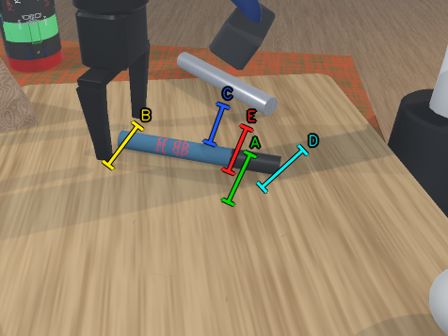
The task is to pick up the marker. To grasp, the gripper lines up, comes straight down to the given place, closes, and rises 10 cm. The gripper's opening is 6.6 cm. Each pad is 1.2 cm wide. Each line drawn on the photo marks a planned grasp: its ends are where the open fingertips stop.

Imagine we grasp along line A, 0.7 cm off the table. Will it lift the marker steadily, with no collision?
Yes
